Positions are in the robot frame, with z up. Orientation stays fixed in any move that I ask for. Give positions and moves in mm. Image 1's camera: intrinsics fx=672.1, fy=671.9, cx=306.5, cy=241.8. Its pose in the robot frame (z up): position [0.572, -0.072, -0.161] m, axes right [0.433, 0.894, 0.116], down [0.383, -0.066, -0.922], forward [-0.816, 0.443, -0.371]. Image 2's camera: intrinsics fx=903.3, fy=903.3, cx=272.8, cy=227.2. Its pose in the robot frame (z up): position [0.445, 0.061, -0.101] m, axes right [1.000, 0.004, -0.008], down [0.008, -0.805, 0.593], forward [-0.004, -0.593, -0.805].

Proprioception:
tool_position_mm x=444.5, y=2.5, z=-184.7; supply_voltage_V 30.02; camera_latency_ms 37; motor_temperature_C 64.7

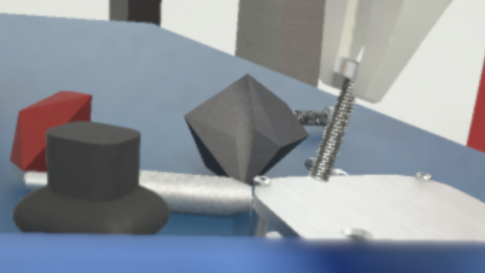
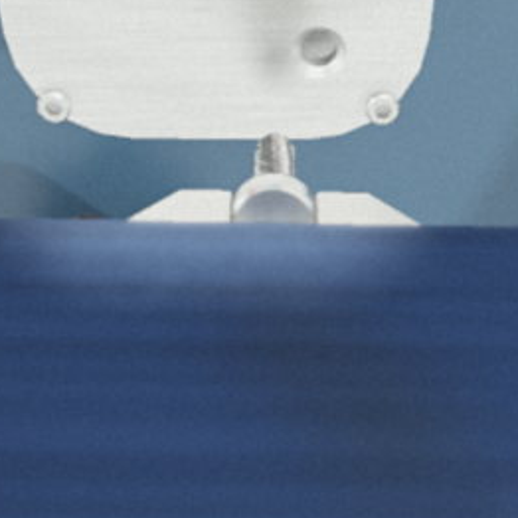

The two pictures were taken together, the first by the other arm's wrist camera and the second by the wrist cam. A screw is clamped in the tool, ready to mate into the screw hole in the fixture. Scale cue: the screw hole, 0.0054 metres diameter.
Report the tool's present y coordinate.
2.5
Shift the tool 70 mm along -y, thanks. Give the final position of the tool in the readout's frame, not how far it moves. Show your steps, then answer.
Now at x=444.5, y=2.5, z=-184.7
Move by x=0.0, y=-70.0, z=0.0
x: 444.5 + 0.0 = 444.5
y: 2.5 - 70.0 = -67.5
z: -184.7 + 0.0 = -184.7
Answer: x=444.5, y=-67.5, z=-184.7
